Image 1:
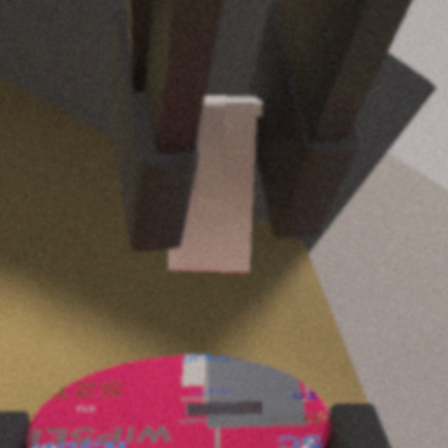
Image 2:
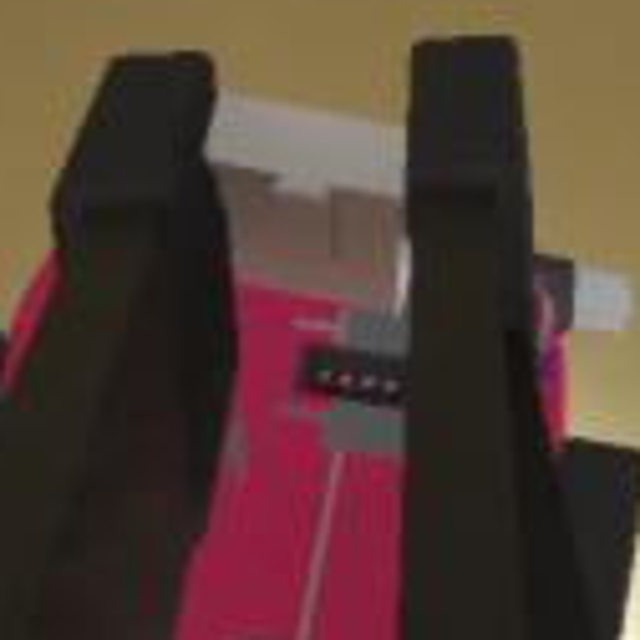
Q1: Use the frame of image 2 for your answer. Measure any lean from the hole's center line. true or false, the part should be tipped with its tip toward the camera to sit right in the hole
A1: true
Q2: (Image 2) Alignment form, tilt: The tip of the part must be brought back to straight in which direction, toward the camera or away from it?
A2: The tip must be brought back 2° toward the camera.
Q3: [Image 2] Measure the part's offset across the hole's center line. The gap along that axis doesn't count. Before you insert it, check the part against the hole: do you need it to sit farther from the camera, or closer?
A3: Closer
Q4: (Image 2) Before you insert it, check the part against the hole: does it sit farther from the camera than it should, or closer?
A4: Farther
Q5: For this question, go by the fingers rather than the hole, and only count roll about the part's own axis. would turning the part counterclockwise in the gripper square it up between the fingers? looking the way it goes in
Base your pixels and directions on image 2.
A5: yes
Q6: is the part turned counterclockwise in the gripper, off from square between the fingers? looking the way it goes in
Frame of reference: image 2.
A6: no
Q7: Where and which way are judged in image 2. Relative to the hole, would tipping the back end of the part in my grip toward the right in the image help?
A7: No
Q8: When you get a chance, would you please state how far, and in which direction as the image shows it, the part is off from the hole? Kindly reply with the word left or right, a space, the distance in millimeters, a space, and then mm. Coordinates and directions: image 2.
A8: left 1.3 mm
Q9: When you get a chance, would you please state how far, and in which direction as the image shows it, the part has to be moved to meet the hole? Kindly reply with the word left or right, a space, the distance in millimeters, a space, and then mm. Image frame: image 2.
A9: right 1.3 mm
